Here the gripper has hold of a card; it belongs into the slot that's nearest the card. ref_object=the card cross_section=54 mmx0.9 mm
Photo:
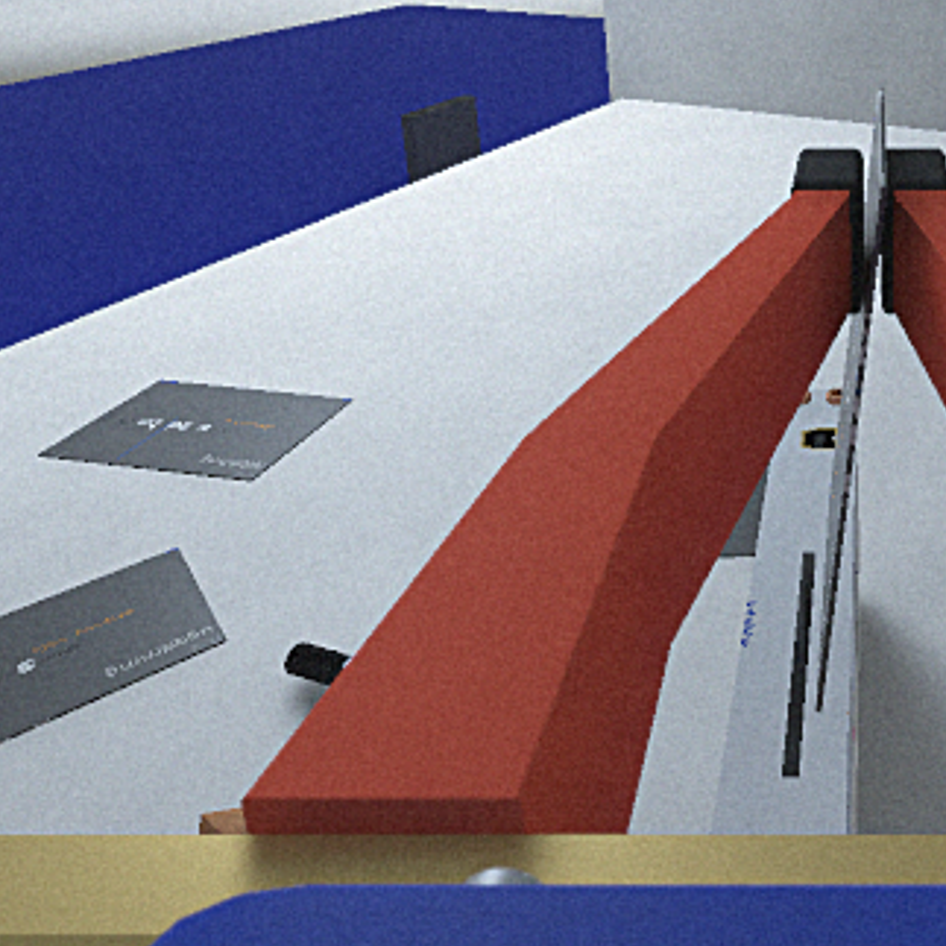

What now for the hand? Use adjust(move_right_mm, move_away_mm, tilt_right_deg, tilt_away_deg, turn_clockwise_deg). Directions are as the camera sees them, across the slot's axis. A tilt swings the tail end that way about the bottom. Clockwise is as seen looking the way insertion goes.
adjust(-4.7, 5.0, -7, 1, 0)
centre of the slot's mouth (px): (801, 649)
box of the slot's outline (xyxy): [781, 551, 816, 777]
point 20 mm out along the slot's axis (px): (799, 558)
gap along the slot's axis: 0.0168 m
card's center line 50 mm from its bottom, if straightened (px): (822, 335)
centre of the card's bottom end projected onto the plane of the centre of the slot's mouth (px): (826, 668)
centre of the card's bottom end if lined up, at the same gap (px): (799, 573)
